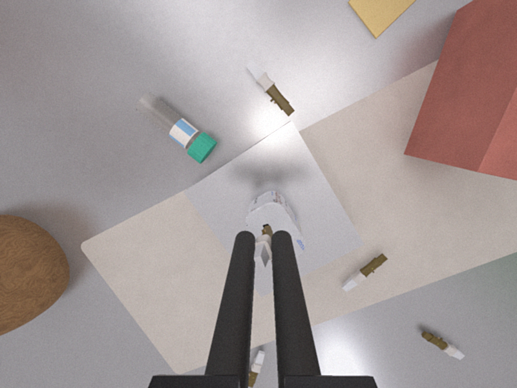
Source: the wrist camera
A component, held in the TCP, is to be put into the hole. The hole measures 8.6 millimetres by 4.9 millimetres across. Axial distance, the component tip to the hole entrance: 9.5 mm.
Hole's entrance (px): [267, 228]
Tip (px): [269, 229]
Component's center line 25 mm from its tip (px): [265, 241]
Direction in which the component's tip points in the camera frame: [0.13, -0.17, 0.98]
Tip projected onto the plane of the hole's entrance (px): [269, 224]
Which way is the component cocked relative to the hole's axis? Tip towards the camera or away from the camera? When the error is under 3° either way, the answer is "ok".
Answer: Away
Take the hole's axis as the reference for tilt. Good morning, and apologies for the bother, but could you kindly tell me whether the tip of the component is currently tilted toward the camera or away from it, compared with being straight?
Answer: Away
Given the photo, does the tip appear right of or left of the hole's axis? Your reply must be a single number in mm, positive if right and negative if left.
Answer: 1
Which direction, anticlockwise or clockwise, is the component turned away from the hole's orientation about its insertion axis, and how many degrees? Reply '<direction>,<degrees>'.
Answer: clockwise,11.2
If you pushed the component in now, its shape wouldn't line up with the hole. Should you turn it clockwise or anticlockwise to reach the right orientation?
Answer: Turn it anticlockwise.
